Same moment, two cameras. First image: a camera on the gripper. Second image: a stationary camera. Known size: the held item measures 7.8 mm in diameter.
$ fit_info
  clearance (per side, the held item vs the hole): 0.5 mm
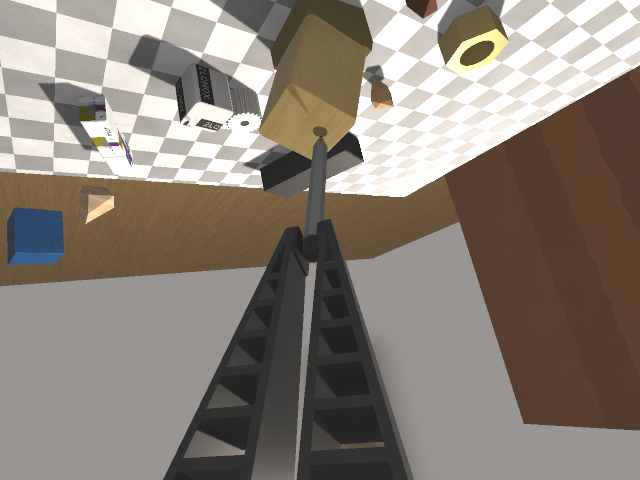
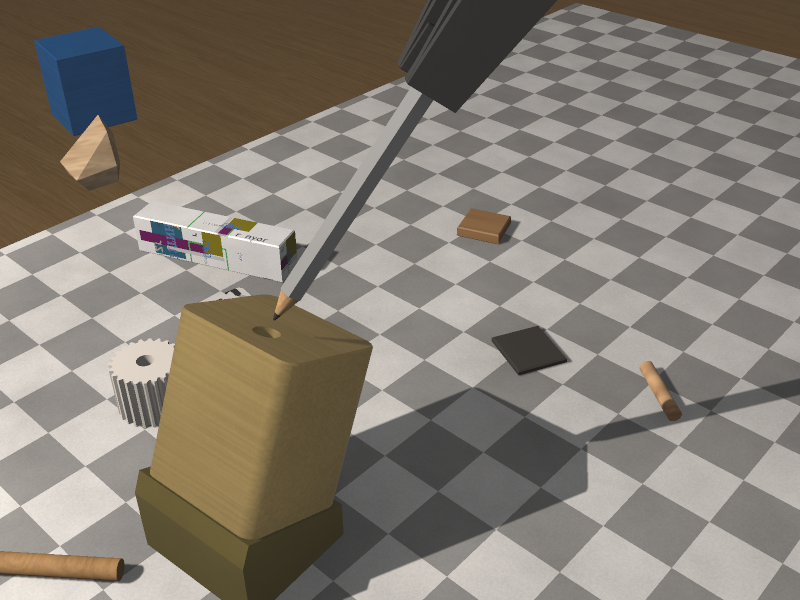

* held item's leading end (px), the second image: [274, 319]
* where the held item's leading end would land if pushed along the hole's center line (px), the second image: [270, 334]
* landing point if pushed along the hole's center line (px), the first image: [322, 130]
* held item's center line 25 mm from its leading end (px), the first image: [319, 160]
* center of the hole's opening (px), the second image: [266, 332]
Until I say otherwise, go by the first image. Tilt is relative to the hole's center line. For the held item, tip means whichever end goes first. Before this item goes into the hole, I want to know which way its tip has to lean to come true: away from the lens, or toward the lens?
Toward the lens
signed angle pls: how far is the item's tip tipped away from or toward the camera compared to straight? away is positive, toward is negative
+20.2°
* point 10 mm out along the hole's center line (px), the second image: [273, 301]
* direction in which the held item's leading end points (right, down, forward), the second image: [-0.54, 0.76, 0.37]
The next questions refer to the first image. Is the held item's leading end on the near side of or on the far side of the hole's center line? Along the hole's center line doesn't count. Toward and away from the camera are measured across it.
near side
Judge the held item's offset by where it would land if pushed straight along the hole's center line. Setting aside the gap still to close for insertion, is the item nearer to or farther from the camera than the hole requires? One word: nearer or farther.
nearer
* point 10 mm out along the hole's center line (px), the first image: [317, 145]
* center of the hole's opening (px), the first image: [320, 131]
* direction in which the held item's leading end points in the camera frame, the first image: [0.04, -0.70, 0.72]
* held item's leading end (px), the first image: [321, 136]
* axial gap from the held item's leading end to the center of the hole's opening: 4.8 mm
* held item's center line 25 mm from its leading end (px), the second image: [316, 254]
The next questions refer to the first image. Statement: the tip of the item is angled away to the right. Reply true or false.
false
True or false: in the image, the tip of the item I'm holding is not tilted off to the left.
False
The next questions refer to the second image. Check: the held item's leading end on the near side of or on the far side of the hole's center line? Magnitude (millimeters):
1.6 mm to the near side
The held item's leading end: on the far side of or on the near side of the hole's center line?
near side
